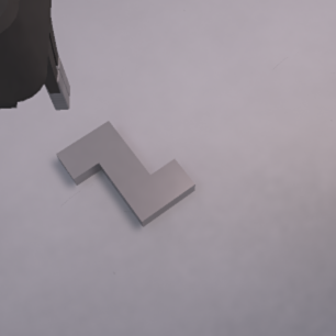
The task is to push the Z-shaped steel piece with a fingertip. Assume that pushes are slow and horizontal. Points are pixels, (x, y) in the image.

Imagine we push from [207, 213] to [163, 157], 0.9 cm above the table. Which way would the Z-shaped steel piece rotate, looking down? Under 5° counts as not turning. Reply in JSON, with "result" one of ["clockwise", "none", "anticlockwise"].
{"result": "anticlockwise"}
